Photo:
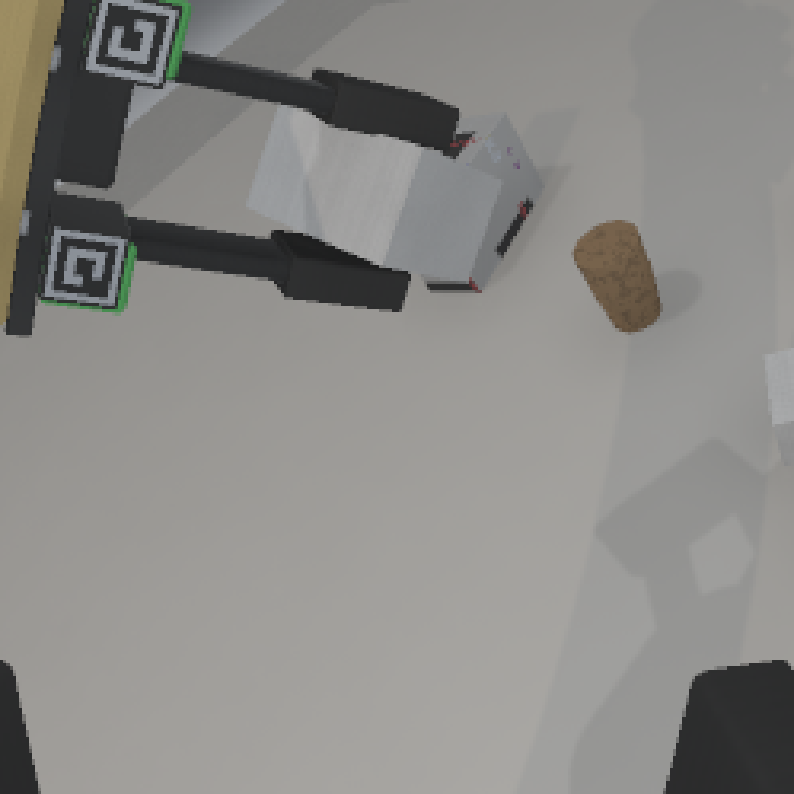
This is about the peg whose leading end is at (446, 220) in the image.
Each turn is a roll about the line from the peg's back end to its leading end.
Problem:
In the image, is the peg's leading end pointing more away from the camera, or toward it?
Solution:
Toward
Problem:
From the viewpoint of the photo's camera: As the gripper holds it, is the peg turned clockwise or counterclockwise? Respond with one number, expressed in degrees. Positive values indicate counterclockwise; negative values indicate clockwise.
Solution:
-9
